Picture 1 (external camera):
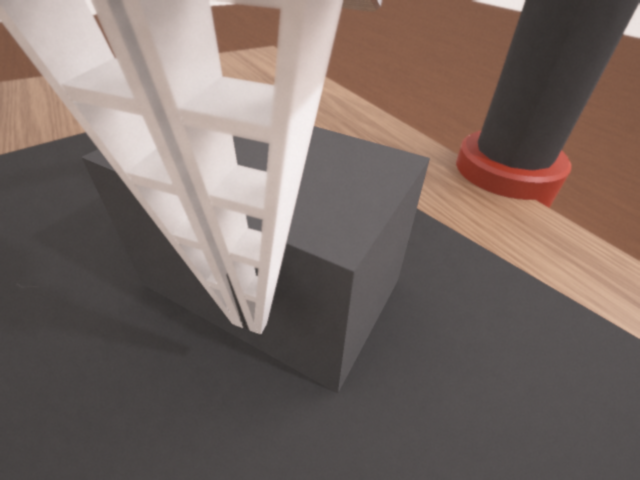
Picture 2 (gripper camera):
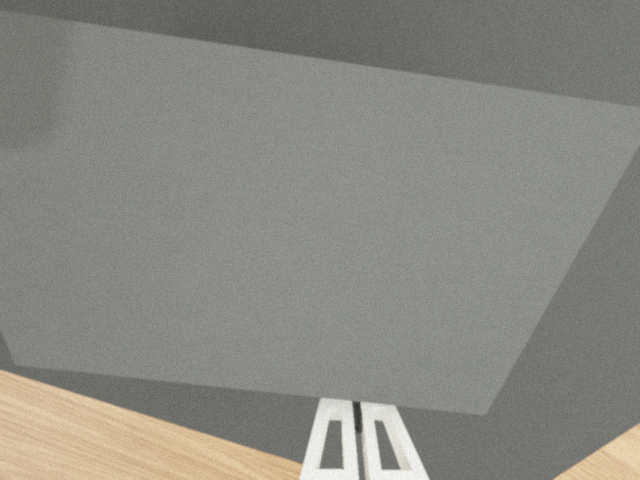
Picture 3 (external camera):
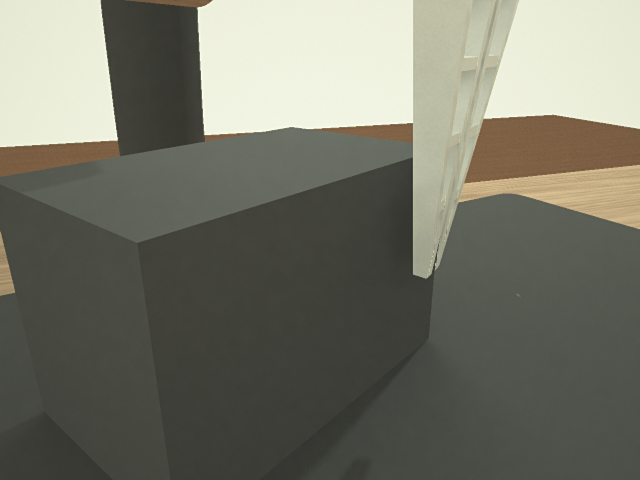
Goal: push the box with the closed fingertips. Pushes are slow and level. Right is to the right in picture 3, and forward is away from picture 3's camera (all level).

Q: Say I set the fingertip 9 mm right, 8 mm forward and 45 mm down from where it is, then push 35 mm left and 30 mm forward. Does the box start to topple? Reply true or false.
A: false
